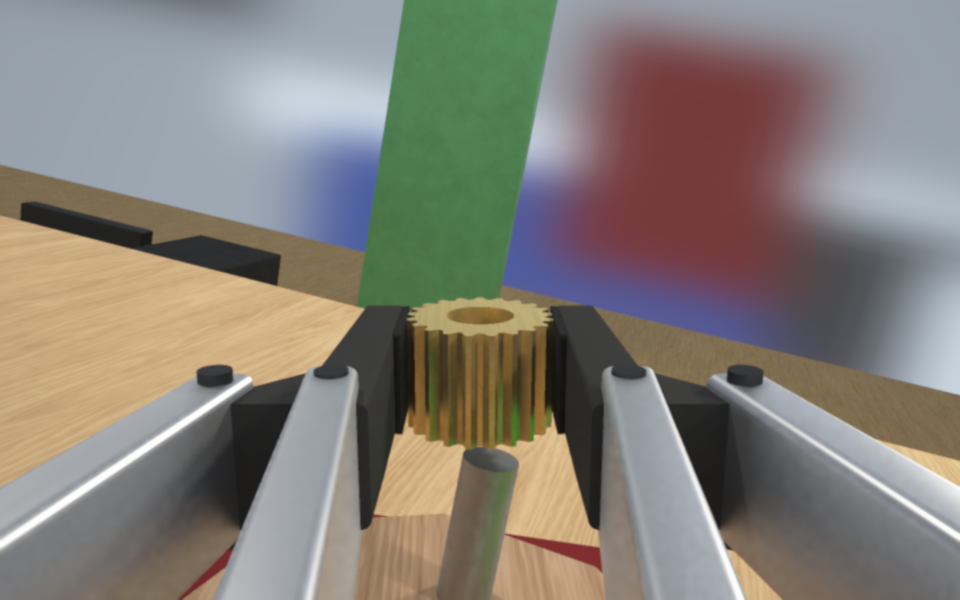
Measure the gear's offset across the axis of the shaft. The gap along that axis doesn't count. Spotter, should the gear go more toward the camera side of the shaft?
Yes

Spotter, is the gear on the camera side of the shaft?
No

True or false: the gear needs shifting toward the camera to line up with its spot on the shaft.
True

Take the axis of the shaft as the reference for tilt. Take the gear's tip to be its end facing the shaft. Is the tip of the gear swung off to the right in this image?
Yes.

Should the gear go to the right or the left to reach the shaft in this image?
The right

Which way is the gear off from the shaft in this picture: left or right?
left

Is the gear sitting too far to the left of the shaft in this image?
Yes
